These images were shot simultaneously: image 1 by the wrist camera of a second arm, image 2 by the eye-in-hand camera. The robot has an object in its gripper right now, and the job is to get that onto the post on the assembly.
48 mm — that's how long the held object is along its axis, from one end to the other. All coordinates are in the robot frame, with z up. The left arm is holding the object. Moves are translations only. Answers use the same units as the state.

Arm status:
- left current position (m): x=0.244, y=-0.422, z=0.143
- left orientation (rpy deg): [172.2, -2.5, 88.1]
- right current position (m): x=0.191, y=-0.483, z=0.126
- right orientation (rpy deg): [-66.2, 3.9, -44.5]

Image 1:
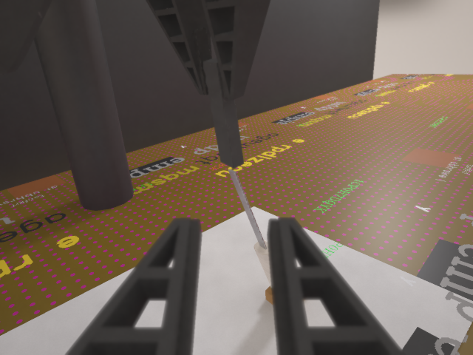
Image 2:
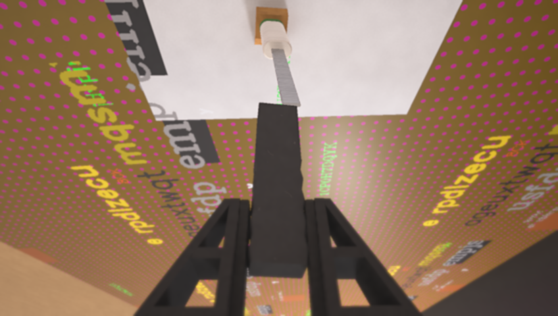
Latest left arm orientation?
[172.2, -2.5, 88.1]
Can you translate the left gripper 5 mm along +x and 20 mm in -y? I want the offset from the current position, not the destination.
x=0.005, y=-0.020, z=0.000
